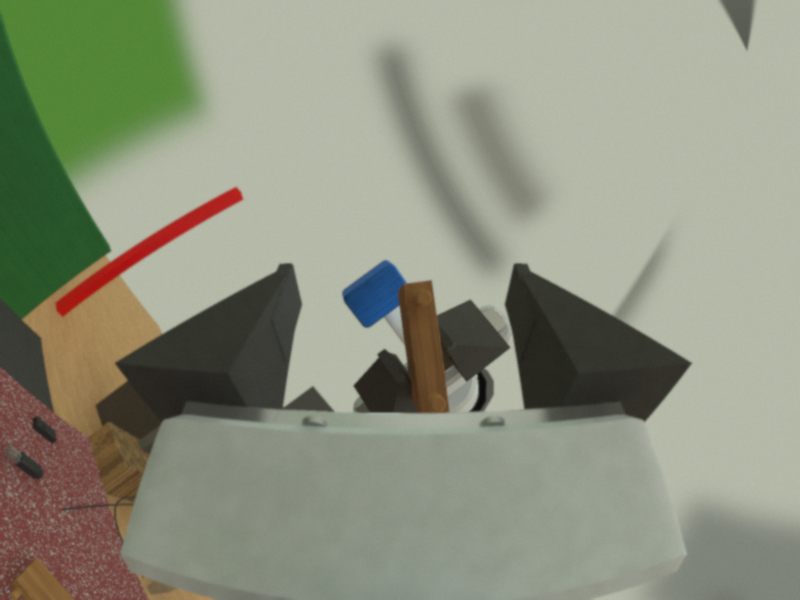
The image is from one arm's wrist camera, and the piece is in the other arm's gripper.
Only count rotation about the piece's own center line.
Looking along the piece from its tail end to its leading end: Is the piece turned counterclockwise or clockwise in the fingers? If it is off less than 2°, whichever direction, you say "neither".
counterclockwise
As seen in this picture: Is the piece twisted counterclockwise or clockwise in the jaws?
clockwise
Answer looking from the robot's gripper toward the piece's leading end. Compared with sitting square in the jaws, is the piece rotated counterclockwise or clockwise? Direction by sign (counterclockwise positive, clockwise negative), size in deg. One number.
+29
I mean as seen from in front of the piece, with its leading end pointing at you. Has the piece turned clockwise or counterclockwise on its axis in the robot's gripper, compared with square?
clockwise
